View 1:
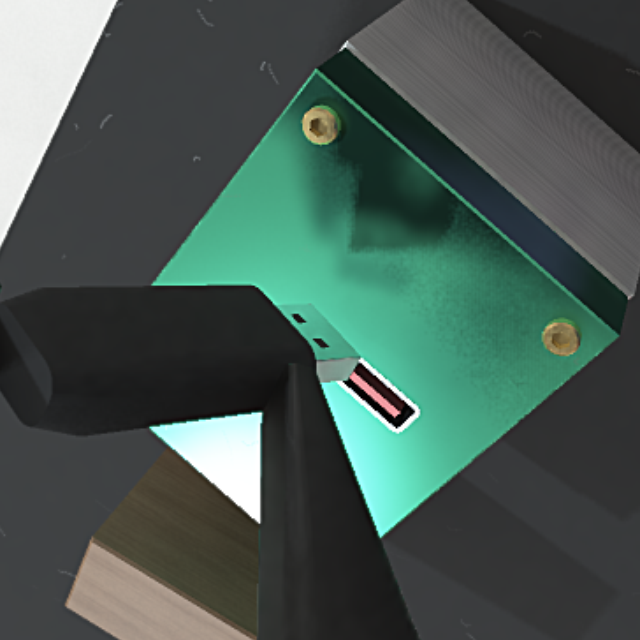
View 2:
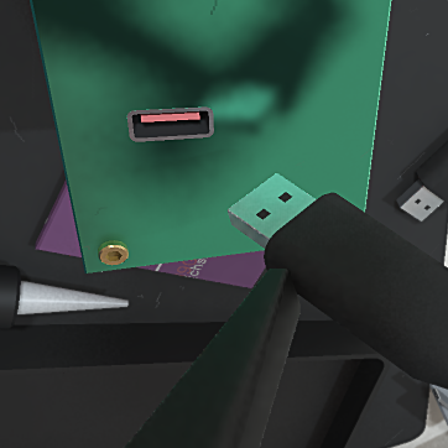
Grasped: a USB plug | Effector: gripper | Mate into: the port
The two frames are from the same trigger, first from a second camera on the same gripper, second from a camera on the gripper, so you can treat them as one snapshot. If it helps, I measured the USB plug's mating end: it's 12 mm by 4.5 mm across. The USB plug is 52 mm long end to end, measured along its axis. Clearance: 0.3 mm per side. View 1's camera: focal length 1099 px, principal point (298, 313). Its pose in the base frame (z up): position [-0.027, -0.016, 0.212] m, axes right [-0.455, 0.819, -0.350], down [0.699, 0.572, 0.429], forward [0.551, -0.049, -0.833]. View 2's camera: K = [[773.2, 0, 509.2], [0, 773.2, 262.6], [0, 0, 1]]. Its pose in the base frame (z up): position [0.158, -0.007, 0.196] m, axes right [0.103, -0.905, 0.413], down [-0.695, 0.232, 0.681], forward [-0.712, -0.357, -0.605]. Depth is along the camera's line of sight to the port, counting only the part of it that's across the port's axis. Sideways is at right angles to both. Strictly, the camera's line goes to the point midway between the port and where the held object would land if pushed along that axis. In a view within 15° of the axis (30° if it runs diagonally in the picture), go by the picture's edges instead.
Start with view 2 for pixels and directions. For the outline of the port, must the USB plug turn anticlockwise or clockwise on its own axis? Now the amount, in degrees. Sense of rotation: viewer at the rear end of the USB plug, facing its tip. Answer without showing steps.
Clockwise, 13 degrees

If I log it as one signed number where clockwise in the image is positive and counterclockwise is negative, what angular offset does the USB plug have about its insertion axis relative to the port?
-13°

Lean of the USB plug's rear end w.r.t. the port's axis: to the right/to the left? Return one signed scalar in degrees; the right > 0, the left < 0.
+30

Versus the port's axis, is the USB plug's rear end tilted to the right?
Yes

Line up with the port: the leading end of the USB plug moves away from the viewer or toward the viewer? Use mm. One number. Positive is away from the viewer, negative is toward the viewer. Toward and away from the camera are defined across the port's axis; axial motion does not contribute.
-11

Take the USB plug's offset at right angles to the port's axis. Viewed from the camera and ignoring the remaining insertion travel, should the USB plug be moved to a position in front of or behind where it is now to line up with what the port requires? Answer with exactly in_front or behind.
in_front

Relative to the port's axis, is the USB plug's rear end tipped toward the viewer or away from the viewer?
Away

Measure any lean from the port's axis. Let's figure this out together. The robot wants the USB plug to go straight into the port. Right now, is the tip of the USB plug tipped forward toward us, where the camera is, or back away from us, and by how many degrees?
Forward toward us, 7 degrees.
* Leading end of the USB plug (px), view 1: (329, 341)
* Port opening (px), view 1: (376, 394)
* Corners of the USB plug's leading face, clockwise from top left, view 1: (312, 302), (362, 356), (347, 381), (298, 326)
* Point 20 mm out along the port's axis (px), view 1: (335, 463)
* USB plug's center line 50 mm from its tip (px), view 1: (26, 363)
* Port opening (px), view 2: (171, 124)
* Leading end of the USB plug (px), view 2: (253, 198)
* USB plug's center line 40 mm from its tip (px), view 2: (422, 315)
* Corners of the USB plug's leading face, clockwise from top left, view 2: (226, 209), (276, 171), (279, 188), (230, 225)
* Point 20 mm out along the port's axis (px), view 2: (190, 194)
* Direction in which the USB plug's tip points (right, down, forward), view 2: [-0.81, -0.52, 0.29]
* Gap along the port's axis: 11 mm
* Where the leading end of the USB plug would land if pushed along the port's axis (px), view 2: (241, 160)
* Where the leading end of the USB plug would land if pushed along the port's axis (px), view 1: (354, 307)

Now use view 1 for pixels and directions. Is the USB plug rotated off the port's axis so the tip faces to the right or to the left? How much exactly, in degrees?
Right, 30 degrees

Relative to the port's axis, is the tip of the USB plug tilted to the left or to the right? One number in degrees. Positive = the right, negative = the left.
+30

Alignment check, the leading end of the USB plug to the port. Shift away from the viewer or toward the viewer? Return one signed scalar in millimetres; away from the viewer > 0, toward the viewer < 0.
+11

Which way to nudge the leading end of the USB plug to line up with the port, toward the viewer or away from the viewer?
Away

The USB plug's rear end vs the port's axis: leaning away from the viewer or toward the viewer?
Toward

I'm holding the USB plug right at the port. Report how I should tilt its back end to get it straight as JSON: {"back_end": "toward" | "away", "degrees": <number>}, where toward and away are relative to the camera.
{"back_end": "away", "degrees": 6}
